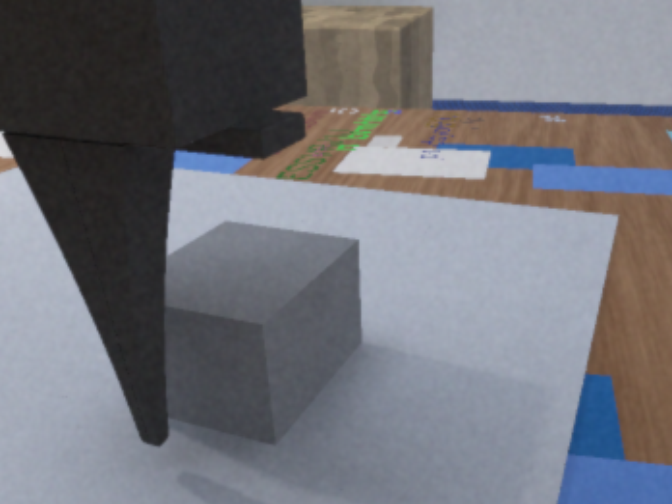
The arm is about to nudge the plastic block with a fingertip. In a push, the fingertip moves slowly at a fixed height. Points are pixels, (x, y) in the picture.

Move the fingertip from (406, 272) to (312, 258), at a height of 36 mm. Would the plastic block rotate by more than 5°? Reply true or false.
true
